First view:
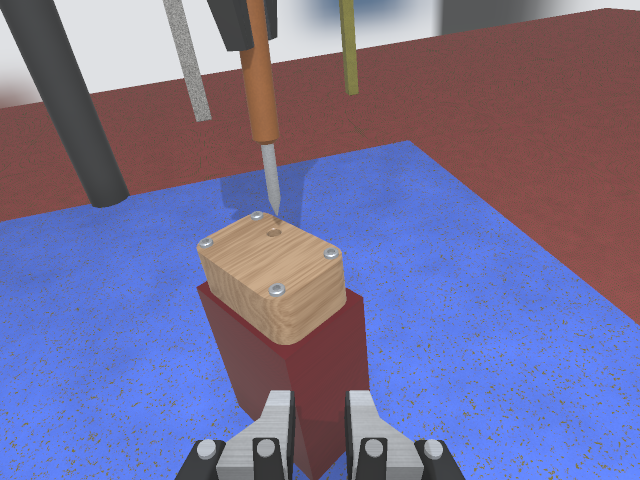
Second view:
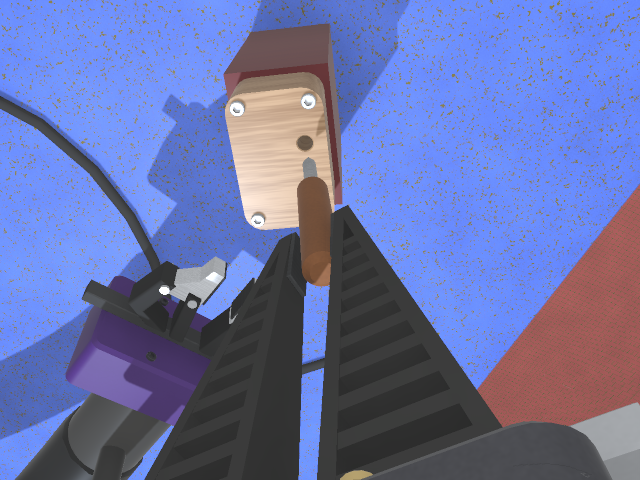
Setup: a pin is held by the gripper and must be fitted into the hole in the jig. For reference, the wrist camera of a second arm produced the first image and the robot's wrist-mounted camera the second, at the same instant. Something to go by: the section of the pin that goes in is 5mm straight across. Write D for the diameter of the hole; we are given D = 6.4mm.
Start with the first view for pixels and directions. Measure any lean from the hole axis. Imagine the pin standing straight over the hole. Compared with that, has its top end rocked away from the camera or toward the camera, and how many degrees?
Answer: Away from the camera, 4.5 degrees.
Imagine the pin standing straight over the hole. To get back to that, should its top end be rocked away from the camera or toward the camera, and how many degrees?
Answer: Toward the camera, 4.5 degrees.
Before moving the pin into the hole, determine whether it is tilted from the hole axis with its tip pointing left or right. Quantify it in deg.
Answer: 3.0° left
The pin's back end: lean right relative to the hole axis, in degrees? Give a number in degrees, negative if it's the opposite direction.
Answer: 3.0
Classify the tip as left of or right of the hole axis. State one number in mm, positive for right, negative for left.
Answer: 2.7
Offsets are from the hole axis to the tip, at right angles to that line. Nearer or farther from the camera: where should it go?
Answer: farther
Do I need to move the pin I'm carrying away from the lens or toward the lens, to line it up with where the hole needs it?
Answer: I need to move it away from the lens.
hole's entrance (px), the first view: (274, 232)
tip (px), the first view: (276, 215)
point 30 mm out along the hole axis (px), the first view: (261, 170)
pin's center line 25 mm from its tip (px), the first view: (269, 159)
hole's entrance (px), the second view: (305, 143)
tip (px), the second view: (308, 158)
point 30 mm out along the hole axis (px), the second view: (301, 173)
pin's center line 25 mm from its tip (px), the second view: (311, 181)
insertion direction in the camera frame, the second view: [0.02, -0.49, 0.87]
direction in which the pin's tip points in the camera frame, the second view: [-0.06, -0.45, 0.89]
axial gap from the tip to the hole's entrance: 9.2 mm
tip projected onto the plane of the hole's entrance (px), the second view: (309, 149)
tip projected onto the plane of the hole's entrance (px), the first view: (280, 232)
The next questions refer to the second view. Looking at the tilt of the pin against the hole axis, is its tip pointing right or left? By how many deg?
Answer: 4.4° left
